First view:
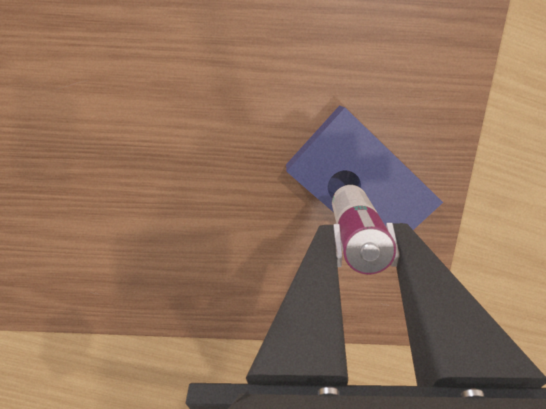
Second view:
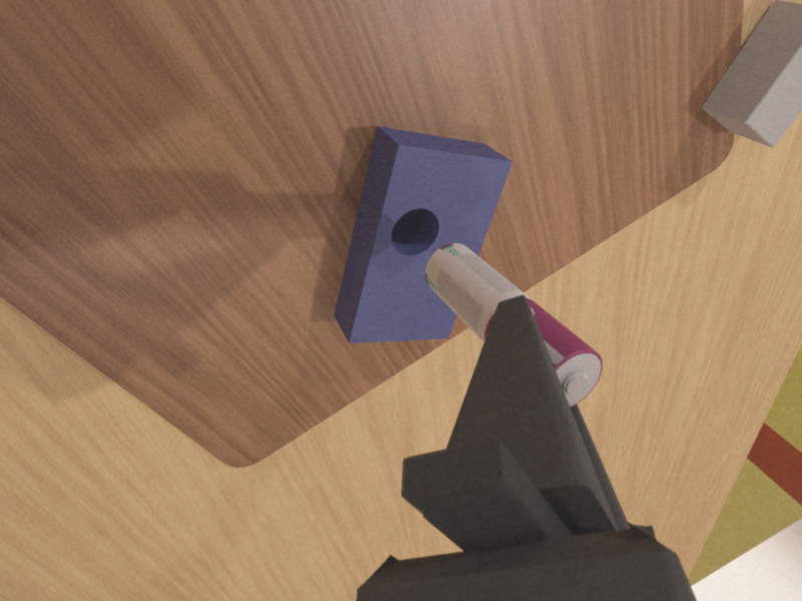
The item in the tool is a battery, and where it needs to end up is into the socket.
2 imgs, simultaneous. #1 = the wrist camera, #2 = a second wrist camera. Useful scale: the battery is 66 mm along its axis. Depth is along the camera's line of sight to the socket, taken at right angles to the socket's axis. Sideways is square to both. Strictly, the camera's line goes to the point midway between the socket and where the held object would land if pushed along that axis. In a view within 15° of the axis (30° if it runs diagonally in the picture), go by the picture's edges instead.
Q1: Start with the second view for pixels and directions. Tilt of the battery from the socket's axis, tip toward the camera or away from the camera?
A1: Away
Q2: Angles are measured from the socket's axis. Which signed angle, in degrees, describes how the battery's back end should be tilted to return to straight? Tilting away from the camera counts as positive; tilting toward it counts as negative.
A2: +4°
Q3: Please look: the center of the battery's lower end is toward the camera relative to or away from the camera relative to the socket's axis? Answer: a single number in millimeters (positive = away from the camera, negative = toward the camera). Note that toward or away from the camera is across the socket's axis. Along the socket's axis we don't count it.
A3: -2
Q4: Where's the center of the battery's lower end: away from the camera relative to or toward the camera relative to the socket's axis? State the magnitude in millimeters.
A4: Toward, 2 mm
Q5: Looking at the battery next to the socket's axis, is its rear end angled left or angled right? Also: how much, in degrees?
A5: Right, 3°
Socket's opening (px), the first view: [344, 186]
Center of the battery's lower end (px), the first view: [349, 201]
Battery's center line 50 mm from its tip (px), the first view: [363, 236]
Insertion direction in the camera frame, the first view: [0.00, -0.32, 0.95]
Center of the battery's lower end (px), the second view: [448, 267]
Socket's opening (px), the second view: [415, 232]
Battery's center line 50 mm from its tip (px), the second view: [537, 348]
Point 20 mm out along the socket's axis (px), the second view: [439, 258]
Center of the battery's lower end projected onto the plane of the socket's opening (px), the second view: [413, 228]
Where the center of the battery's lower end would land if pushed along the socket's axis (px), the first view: [340, 186]
